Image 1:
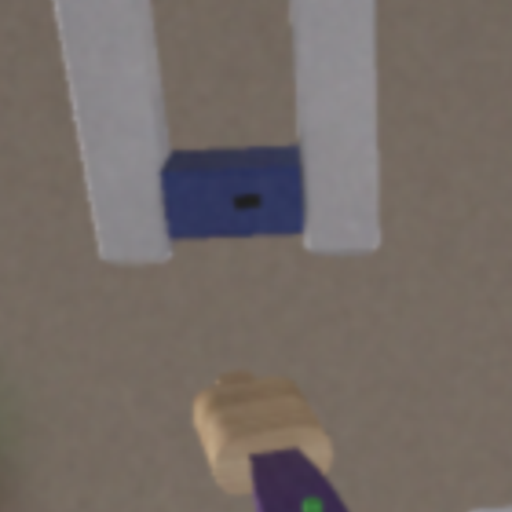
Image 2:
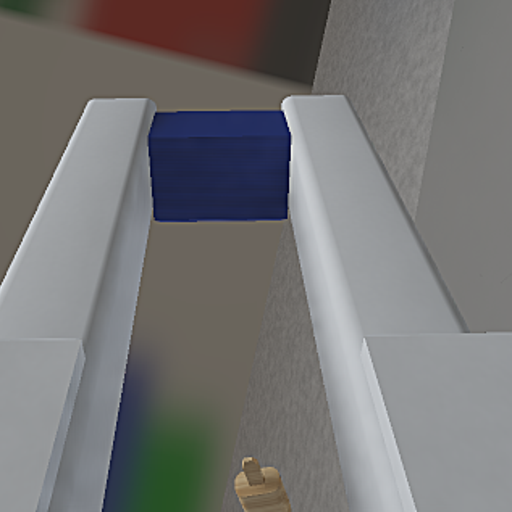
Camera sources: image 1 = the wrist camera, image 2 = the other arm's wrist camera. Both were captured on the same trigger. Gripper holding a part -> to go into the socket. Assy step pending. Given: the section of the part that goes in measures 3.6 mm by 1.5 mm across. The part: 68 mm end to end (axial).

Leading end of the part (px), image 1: (232, 374)
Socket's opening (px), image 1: (247, 201)
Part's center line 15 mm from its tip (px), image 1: (260, 433)
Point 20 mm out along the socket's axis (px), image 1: (237, 238)
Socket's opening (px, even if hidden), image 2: (234, 208)
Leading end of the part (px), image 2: (248, 459)
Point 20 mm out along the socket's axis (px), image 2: (234, 298)
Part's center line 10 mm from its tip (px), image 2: (258, 484)
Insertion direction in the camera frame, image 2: [-0.02, -0.91, -0.41]
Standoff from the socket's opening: 68.4 mm
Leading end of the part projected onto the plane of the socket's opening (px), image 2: (251, 206)
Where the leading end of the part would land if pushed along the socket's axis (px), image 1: (267, 205)

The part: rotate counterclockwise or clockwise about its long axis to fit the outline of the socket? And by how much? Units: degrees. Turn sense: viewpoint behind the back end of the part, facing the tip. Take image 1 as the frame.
Hard to tell from this view: somewhere between 15° clockwise and 17° counterclockwise. I'd look again from closer, or from another side.

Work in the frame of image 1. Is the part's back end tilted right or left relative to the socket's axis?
Right

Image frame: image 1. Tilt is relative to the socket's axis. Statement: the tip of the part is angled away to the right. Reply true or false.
false
